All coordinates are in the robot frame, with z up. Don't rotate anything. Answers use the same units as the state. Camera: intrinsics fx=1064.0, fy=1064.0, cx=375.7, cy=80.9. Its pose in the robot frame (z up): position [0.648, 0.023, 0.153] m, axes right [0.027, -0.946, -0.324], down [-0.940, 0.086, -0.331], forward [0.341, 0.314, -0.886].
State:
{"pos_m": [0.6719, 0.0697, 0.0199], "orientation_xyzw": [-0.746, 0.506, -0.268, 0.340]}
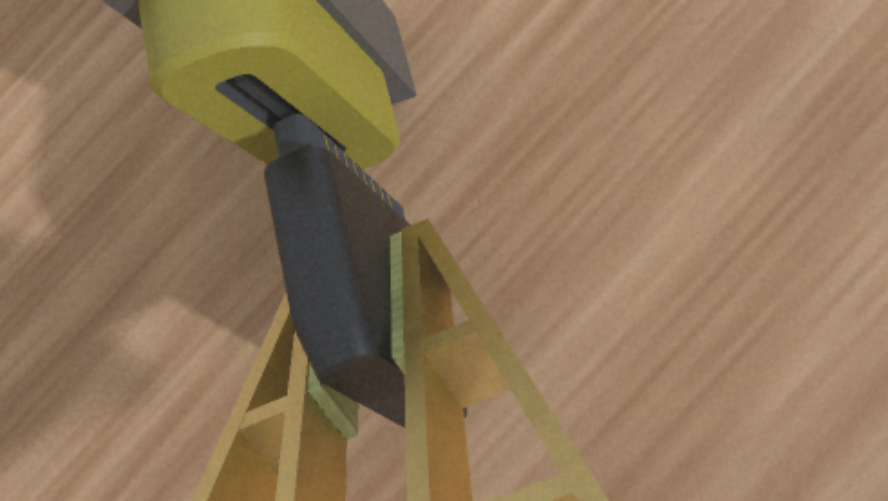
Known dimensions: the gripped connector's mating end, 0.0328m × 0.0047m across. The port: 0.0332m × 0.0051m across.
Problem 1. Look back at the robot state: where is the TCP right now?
[0.6719, 0.0697, 0.0199]
